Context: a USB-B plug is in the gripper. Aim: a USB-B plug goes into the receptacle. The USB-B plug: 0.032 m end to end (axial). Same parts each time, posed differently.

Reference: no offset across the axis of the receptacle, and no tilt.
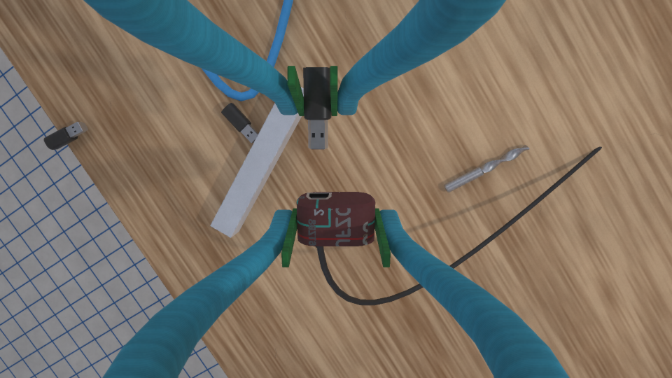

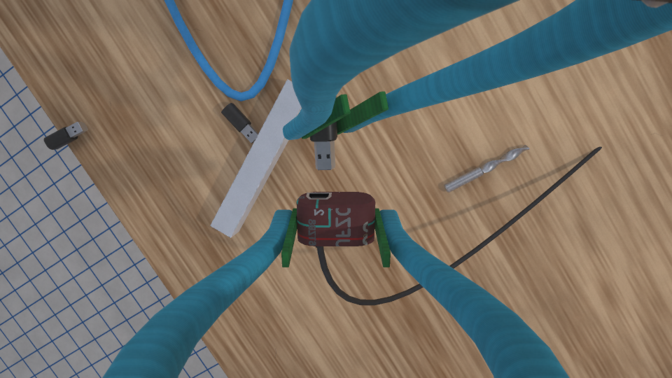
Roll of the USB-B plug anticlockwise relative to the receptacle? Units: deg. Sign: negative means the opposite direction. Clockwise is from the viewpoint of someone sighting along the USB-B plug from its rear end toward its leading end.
-3.6

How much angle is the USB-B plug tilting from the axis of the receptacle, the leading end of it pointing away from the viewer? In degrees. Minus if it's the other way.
1.2

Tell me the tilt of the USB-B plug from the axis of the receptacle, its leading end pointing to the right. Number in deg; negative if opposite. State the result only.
2.6

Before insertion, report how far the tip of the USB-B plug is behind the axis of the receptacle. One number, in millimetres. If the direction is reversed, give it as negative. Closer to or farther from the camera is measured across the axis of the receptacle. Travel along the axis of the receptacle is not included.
-1

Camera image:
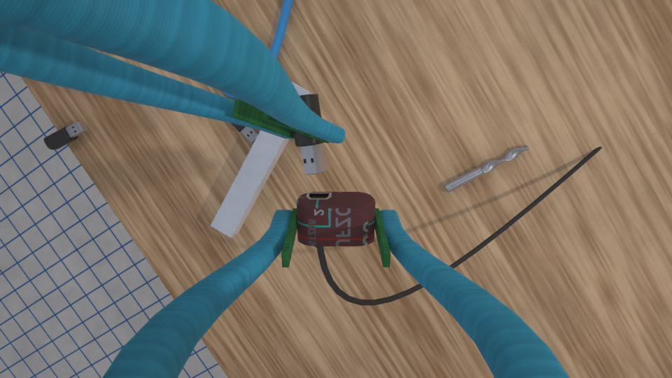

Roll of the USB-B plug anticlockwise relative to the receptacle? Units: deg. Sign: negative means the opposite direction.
-25.0

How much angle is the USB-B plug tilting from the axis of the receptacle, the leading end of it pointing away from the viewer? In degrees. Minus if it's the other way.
-5.6

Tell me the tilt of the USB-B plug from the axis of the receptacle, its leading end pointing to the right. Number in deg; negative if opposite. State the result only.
8.0

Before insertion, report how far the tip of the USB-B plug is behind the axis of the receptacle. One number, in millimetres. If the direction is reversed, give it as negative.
-1

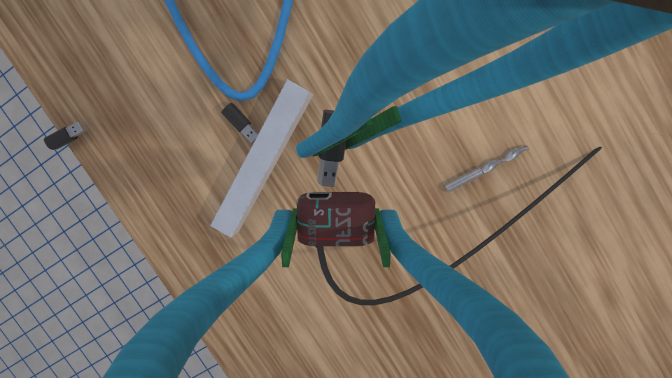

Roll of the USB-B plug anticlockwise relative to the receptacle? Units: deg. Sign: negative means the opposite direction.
10.0

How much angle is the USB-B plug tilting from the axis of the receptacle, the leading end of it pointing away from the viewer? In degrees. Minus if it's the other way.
4.4

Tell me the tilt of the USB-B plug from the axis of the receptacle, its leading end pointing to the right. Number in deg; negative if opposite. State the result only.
-8.0

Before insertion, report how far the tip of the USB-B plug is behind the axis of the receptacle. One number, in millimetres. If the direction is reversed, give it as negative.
7

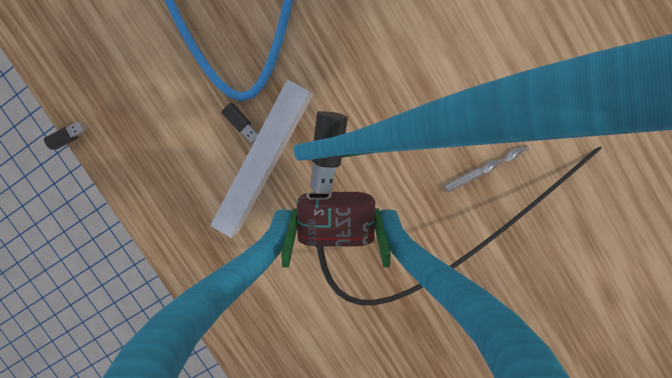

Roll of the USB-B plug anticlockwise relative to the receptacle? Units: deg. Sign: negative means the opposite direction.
25.2

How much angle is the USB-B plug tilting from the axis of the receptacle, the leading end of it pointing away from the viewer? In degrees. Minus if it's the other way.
5.6

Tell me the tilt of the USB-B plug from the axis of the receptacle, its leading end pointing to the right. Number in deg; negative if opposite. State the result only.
-8.1

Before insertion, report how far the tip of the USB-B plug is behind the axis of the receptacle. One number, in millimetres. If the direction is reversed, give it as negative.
-5

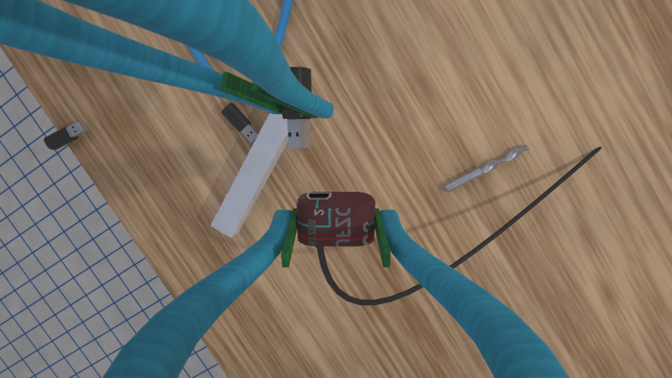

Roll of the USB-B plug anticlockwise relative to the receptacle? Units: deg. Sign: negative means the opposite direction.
-24.9

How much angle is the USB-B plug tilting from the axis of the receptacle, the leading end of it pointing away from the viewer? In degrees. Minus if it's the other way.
-6.0

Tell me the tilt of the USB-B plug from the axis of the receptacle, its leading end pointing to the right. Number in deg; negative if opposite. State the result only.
0.8

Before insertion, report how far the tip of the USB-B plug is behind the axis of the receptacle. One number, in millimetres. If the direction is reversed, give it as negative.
2

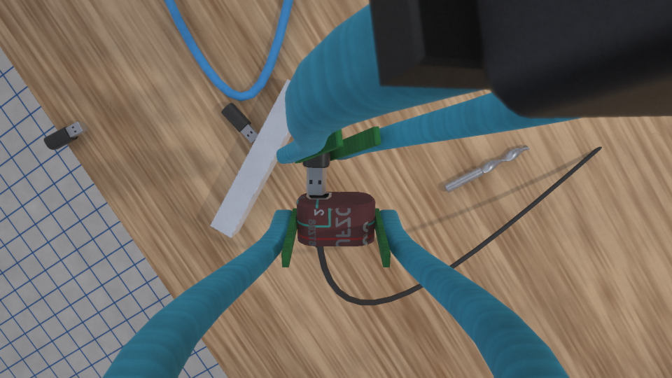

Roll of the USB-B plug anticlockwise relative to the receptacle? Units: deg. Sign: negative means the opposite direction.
-2.7

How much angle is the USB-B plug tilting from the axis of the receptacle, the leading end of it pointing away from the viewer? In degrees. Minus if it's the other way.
-0.1

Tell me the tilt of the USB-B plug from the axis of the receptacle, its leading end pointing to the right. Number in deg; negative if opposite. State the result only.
-1.9

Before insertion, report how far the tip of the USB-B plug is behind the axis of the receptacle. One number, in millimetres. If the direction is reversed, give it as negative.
-2

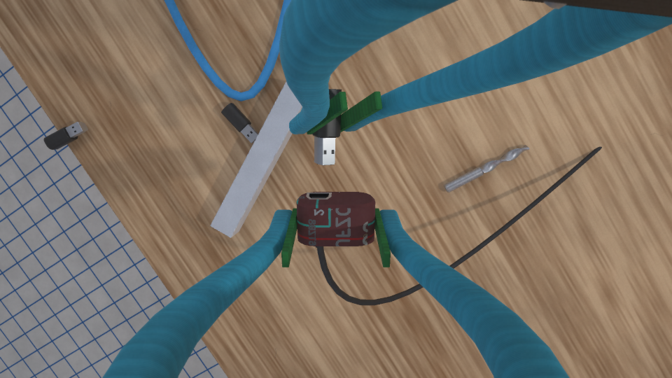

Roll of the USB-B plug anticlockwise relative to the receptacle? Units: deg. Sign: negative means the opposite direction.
23.3

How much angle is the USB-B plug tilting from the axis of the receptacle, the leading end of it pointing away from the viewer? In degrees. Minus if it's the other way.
-0.1

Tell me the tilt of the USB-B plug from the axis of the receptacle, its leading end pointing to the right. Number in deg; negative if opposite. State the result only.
-1.7

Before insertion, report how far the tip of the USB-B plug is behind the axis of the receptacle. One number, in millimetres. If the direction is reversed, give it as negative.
7
